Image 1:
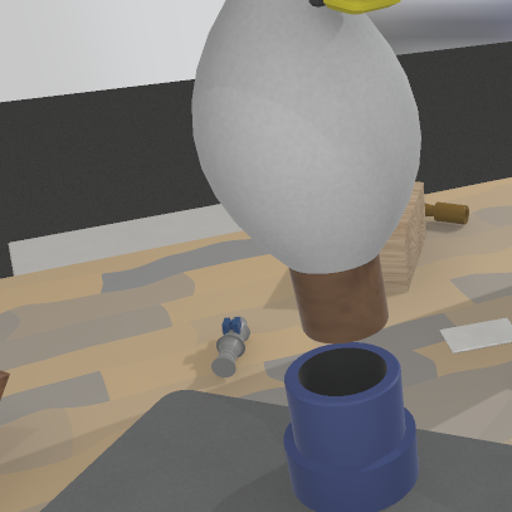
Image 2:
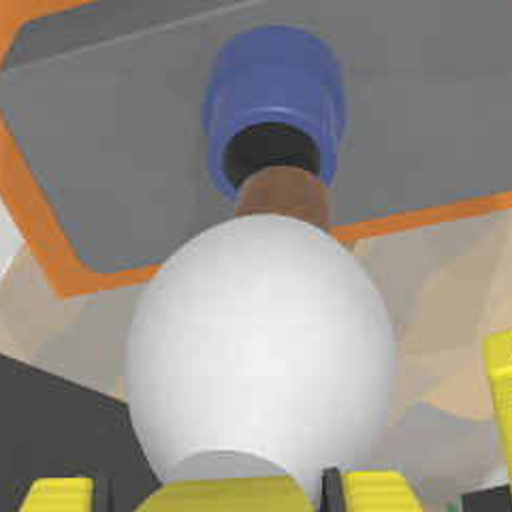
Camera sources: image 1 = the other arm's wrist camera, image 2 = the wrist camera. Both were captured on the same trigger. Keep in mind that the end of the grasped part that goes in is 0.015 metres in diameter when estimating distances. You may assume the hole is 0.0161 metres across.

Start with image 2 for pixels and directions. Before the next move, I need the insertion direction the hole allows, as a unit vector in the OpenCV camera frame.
[0.11, -0.60, 0.79]
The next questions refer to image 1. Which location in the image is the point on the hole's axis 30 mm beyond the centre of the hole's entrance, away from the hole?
(323, 216)
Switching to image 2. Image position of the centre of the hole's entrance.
(271, 163)
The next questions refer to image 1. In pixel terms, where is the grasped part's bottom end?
(346, 324)
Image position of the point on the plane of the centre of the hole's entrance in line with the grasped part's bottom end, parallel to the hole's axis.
(352, 375)
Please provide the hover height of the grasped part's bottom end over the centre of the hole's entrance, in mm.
11 mm
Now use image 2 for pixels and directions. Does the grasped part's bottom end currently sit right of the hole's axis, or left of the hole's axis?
Right
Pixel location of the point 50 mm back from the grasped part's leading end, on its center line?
(239, 472)
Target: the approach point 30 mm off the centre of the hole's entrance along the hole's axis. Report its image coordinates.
(266, 288)
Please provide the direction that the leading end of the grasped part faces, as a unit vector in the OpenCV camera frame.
[0.20, -0.59, 0.78]
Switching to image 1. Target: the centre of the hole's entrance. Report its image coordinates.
(342, 370)
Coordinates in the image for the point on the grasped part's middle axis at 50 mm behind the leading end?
(287, 12)
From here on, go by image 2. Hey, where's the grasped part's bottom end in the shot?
(285, 203)
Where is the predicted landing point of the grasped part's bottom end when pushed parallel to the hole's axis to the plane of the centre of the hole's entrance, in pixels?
(286, 164)
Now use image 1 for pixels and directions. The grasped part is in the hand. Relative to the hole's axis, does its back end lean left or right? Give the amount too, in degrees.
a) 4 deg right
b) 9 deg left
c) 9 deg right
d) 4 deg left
d
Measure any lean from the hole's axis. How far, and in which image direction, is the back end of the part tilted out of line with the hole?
4° to the left
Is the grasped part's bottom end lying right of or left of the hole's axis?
Right
